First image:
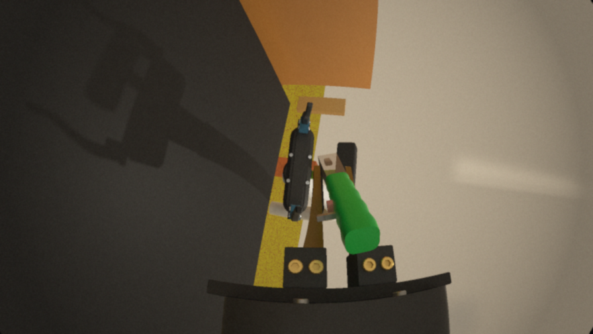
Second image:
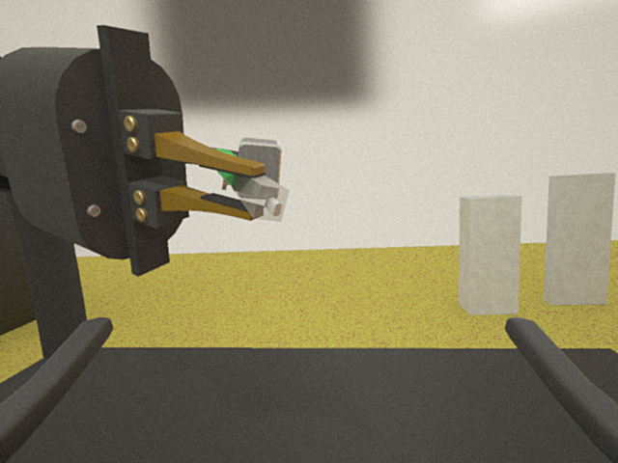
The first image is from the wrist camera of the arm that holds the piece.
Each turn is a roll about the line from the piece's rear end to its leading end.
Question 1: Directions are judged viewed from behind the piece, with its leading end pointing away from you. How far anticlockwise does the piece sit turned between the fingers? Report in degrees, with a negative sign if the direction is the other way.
13

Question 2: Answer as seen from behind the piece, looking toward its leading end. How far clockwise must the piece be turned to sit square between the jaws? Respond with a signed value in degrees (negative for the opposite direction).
13

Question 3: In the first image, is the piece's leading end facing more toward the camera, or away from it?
away

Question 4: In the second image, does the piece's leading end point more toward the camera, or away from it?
toward
